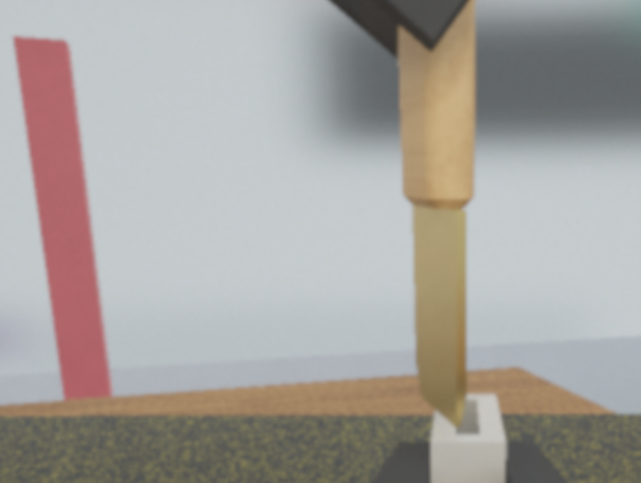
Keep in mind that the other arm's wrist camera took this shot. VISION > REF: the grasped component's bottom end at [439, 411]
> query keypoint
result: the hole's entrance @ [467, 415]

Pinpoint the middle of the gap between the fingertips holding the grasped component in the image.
[449, 39]

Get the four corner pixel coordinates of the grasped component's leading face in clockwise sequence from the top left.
[421, 397], [425, 396], [460, 427], [455, 428]

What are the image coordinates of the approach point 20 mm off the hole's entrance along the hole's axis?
[467, 330]

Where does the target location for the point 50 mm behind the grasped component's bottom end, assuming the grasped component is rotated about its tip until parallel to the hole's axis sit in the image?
[438, 185]

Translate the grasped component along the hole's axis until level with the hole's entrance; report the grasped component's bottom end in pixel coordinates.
[439, 417]

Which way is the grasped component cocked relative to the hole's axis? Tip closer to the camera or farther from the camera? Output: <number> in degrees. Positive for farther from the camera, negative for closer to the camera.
4.5

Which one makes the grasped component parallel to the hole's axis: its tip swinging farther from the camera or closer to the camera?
closer

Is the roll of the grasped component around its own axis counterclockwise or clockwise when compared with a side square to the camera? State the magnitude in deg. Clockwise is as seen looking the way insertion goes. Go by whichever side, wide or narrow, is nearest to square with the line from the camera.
counterclockwise, 20.2 degrees

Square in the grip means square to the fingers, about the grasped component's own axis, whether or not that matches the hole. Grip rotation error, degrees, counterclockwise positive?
+18.4°

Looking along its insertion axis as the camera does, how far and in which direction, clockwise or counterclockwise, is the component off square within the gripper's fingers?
It's 18.4° counterclockwise off square in the fingers.

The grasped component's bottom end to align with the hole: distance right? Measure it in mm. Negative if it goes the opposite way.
6

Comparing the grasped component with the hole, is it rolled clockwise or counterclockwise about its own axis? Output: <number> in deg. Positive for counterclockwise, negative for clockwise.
22.0
